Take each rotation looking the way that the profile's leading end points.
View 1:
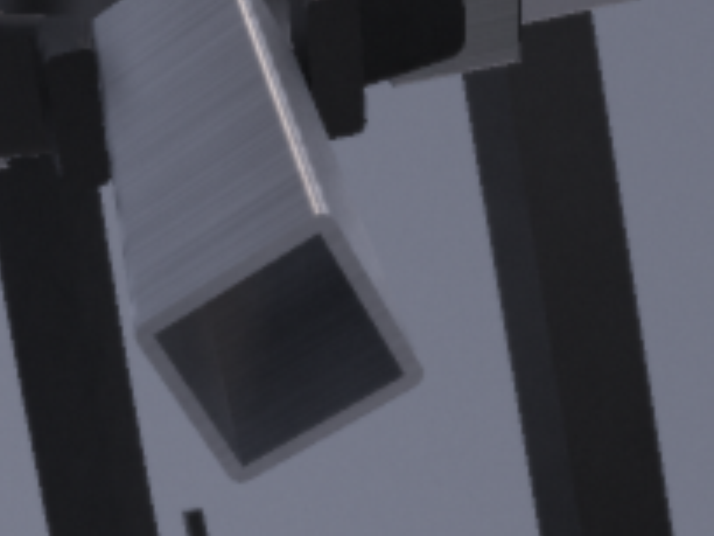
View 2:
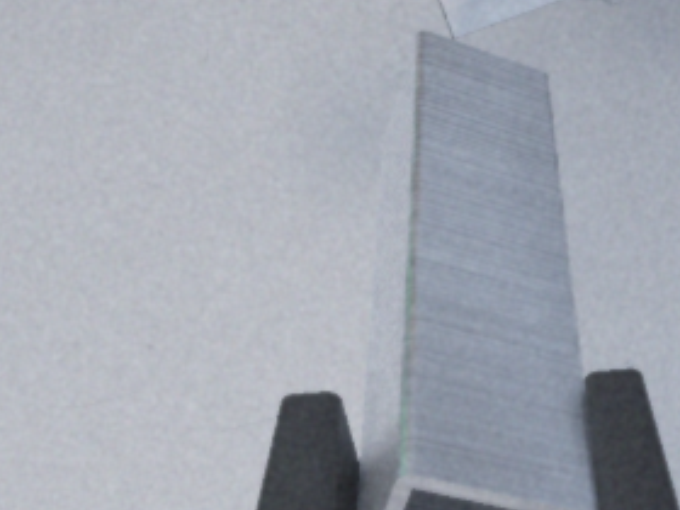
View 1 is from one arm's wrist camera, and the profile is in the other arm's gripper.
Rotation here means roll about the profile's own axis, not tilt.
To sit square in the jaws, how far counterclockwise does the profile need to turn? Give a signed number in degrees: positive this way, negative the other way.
24

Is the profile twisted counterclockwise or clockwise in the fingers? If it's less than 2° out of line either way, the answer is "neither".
clockwise
